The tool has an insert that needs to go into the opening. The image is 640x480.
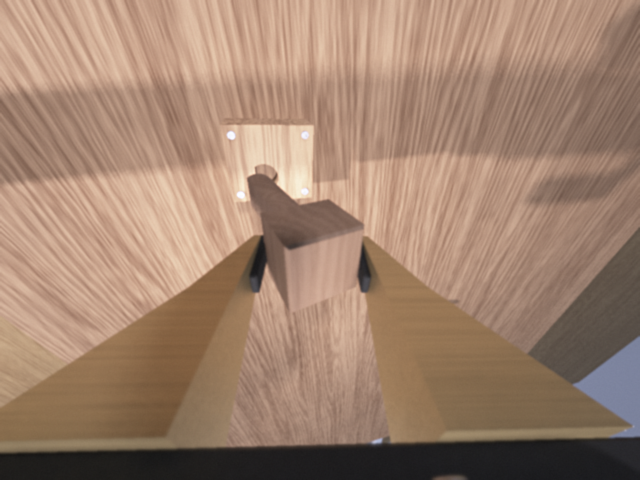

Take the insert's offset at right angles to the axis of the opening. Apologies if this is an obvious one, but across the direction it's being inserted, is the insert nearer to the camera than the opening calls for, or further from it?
nearer
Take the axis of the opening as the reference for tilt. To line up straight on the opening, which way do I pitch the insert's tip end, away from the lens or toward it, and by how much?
Toward the lens, 3°
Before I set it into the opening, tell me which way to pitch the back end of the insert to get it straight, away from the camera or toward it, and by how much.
Away from the camera by 3°
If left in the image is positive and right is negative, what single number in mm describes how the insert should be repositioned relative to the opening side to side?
-3.9 mm
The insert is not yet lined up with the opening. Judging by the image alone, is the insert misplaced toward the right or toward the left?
Toward the left
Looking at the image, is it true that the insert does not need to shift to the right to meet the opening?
No
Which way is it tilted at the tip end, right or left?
left
